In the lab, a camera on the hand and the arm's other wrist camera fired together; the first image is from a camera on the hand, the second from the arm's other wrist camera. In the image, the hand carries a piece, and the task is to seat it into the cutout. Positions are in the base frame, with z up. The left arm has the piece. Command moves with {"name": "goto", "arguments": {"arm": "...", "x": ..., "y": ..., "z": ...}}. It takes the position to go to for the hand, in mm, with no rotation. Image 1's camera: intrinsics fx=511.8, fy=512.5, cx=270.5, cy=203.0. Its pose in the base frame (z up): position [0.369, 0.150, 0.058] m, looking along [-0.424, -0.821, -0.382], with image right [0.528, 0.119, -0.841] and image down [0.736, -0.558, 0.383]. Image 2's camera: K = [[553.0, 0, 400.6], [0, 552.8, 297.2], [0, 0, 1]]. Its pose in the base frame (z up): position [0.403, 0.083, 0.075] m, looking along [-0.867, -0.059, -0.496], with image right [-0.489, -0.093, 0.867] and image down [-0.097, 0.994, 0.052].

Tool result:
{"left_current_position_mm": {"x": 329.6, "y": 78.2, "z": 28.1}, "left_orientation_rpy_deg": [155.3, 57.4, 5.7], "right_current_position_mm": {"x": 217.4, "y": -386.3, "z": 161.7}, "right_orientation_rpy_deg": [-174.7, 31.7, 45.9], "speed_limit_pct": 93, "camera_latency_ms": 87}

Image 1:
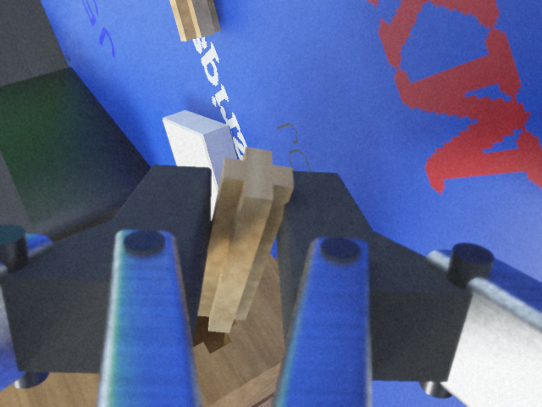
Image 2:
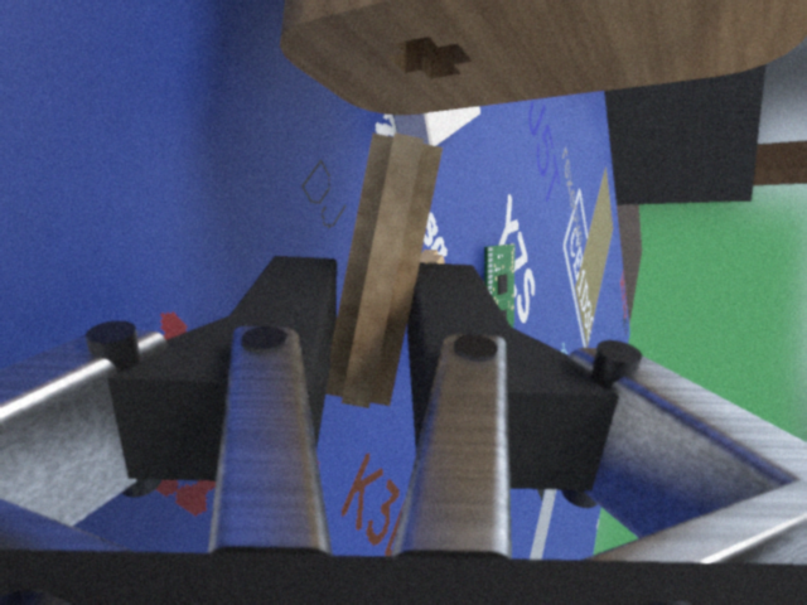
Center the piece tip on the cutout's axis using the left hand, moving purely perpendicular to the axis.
{"name": "goto", "arguments": {"arm": "left", "x": 327.1, "y": 78.2, "z": 29.1}}
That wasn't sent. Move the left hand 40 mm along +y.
{"name": "goto", "arguments": {"arm": "left", "x": 329.6, "y": 118.2, "z": 28.1}}
